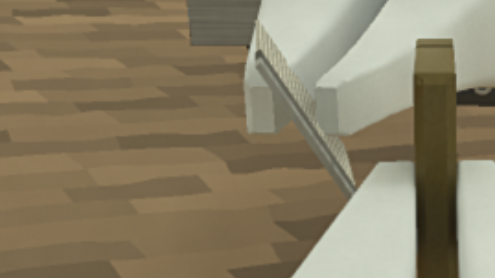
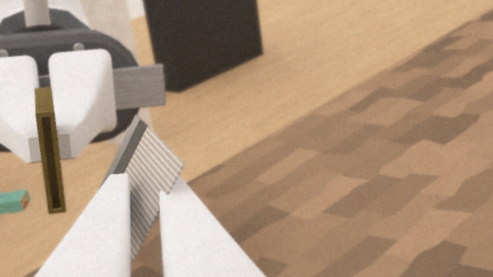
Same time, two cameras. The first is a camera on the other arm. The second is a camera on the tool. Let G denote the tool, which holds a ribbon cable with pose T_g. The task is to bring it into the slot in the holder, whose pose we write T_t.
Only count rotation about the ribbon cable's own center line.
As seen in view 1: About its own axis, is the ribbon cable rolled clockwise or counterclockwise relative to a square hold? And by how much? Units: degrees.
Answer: counterclockwise, 30 degrees
